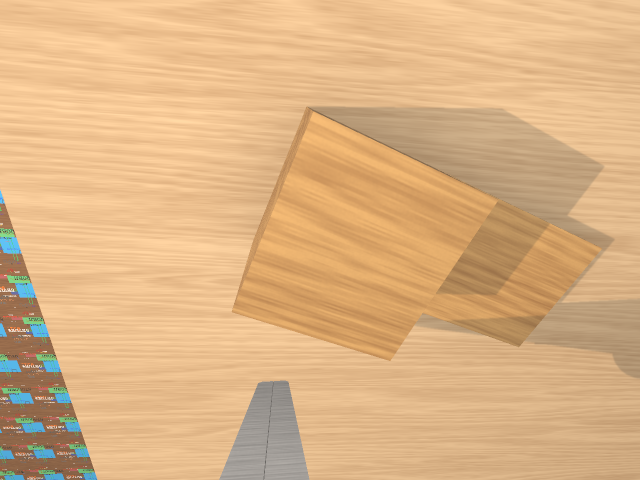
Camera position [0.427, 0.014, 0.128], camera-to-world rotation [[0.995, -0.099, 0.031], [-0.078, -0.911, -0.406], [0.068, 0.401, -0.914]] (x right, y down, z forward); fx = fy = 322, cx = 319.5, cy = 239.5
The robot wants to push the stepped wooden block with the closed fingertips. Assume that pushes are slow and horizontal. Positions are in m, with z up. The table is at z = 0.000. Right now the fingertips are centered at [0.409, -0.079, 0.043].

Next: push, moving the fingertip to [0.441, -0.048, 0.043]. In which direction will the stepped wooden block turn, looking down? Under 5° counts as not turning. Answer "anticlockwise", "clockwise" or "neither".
neither

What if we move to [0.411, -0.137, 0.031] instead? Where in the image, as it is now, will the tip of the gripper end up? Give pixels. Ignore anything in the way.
[295, 456]
